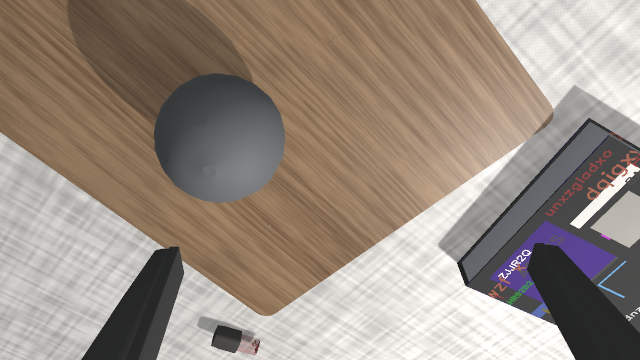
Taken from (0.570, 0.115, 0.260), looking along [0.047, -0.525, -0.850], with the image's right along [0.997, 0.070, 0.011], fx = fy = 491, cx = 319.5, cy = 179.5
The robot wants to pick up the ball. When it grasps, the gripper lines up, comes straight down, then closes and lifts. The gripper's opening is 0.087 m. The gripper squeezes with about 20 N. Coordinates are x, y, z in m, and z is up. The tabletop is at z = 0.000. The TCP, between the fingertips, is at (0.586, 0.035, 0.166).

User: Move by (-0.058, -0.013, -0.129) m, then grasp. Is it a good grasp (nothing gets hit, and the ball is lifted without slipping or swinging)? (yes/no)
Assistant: no

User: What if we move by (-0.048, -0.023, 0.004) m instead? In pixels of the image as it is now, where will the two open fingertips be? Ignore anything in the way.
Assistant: (0, 329) and (331, 325)

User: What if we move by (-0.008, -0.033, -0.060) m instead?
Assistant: (202, 221) and (426, 219)

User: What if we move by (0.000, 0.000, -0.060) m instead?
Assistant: (220, 146) and (466, 144)

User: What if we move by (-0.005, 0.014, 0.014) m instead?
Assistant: (139, 252) and (552, 248)

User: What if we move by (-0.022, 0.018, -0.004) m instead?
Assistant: (86, 184) and (455, 181)

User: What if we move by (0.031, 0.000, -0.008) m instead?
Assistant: (307, 245) and (632, 242)
